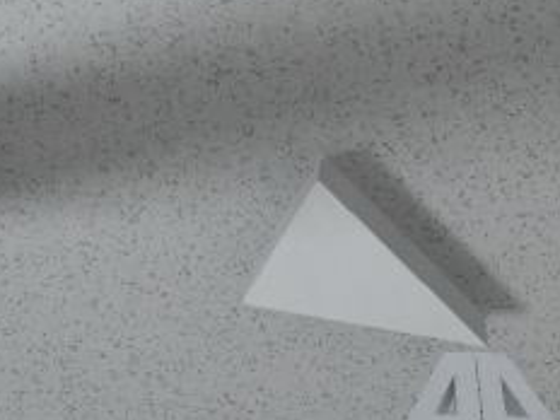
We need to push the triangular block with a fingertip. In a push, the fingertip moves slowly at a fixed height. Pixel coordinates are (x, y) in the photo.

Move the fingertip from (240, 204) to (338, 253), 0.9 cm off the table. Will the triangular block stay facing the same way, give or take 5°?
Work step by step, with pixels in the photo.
In the photo, it goes mostly right.
The center of mass is at (352, 263).
The push's line passes through the center of mass.
Pushing right, through the center of mass, slides it with almost no turn.
Answer: Yes
